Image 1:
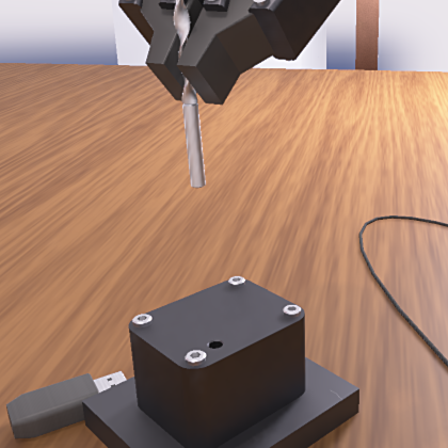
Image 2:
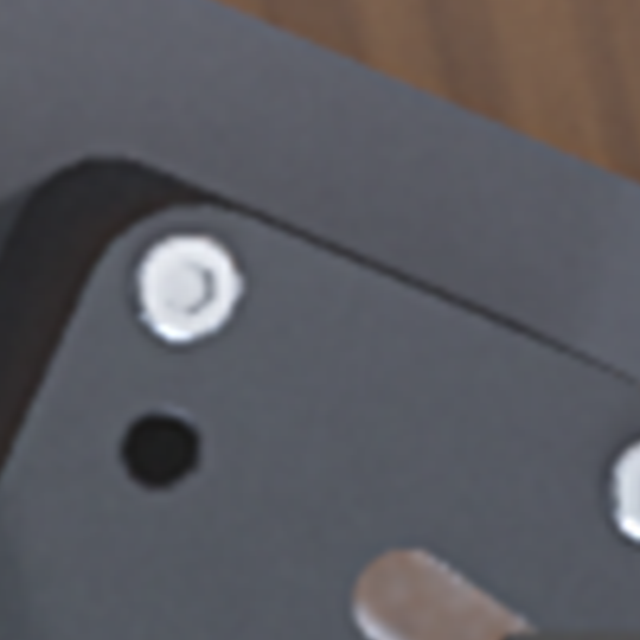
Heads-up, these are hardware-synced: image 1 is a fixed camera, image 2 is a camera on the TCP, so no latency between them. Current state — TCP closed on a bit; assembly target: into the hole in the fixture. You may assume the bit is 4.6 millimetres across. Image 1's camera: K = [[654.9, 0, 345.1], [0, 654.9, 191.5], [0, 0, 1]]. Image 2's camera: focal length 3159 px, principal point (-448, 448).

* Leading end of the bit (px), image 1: (198, 186)
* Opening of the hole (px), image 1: (215, 344)
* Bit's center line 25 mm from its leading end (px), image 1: (190, 105)
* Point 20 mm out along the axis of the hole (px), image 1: (212, 292)
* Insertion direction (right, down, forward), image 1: [-0.01, 0.94, 0.34]
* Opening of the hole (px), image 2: (161, 449)
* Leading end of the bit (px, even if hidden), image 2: (400, 596)
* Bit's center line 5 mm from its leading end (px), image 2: (434, 622)
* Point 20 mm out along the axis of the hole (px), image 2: (226, 514)
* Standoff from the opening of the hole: 58.8 mm
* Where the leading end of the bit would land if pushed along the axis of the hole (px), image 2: (158, 383)
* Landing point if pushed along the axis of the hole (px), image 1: (209, 350)

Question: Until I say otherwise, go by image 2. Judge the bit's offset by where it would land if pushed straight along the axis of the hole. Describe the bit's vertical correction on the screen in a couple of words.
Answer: Move it down

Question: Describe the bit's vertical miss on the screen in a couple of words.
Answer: Too far up

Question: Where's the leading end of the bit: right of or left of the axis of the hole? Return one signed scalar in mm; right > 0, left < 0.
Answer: -0.4

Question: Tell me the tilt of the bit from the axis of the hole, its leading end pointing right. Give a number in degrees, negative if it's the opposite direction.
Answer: -2

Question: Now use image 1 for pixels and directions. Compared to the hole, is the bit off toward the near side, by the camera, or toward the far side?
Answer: Toward the near side, 3.8 mm.

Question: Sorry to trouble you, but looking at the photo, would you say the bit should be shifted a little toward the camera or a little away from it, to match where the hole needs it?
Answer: away
